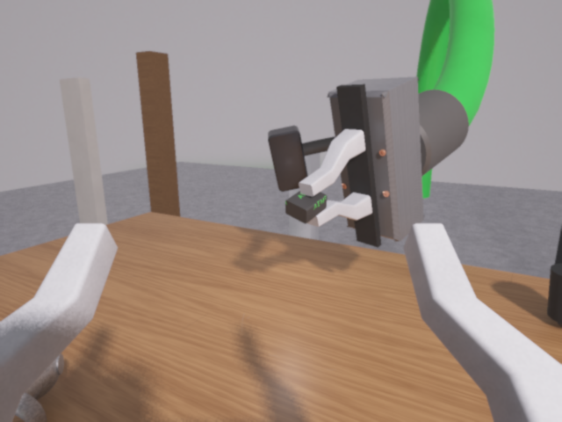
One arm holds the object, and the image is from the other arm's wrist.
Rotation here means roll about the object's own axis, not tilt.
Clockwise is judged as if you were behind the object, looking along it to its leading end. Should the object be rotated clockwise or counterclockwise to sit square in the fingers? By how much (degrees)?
Clockwise, 15.6°
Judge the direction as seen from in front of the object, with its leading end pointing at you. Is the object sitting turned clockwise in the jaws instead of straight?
Yes
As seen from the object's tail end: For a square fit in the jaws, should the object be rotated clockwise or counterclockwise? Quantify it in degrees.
Clockwise, 15.6°
